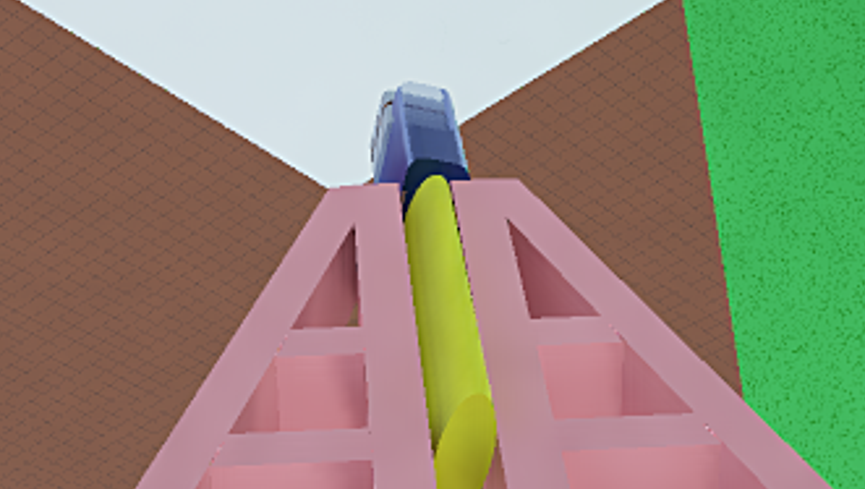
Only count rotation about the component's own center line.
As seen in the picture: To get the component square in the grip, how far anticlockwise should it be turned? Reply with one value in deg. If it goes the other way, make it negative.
15
